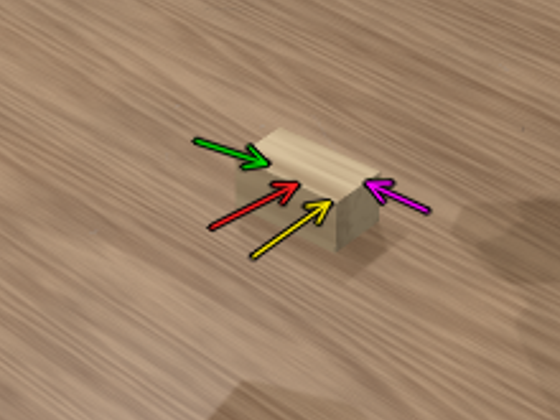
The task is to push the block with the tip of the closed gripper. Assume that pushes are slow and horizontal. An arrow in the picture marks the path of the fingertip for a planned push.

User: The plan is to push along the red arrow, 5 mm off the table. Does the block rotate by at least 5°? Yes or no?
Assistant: Yes

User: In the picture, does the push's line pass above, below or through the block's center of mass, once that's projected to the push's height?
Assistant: Above it

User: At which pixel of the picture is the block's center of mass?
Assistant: [307, 189]

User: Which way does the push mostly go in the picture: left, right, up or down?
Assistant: right

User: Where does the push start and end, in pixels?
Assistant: From [211, 227] to [296, 184]
